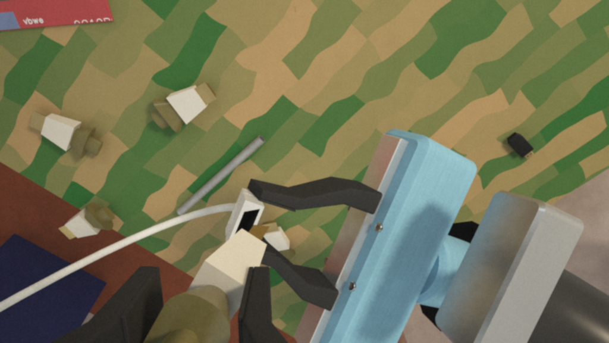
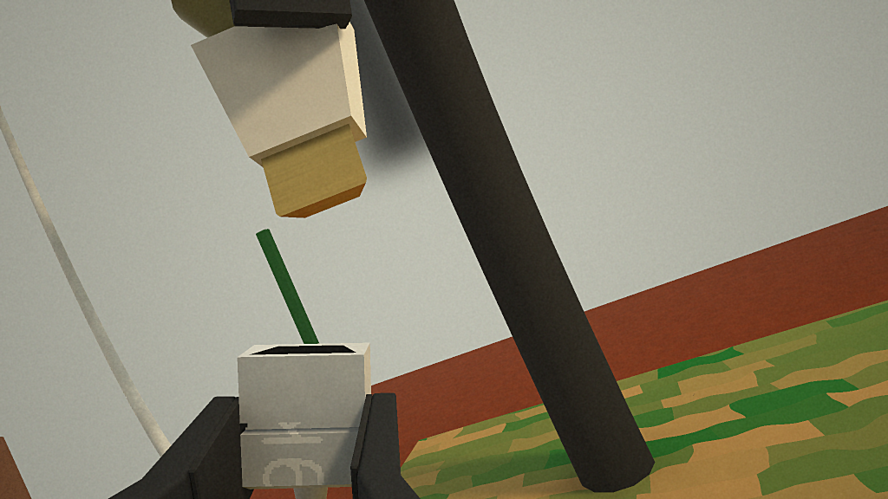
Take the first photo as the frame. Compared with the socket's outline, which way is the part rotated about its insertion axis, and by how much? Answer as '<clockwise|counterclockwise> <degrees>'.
clockwise 7
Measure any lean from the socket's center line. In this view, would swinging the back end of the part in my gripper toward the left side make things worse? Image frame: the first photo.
Yes
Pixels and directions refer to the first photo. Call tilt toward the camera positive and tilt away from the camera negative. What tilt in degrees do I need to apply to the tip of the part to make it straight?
-5°
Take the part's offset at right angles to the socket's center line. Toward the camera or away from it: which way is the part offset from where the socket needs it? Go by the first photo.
Toward
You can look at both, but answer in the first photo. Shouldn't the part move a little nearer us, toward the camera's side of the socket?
No
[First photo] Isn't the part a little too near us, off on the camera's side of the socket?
Yes
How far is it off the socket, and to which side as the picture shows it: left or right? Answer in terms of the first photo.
1.8 mm to the right
